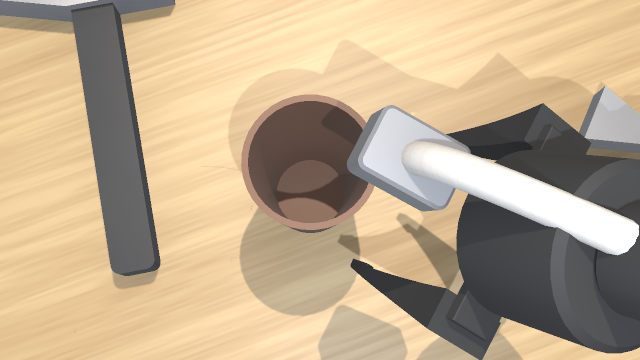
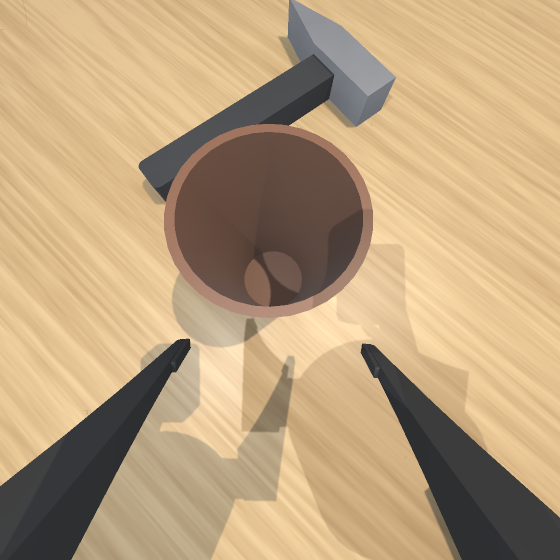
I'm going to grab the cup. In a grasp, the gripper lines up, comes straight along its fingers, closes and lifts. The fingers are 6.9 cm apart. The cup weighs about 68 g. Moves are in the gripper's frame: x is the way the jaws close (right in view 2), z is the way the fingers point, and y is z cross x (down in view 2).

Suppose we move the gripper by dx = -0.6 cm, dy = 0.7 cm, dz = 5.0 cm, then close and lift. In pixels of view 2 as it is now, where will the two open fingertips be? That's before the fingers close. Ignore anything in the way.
(209, 308) and (325, 311)

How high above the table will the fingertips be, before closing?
3.6 cm

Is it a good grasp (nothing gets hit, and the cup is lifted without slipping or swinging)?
No
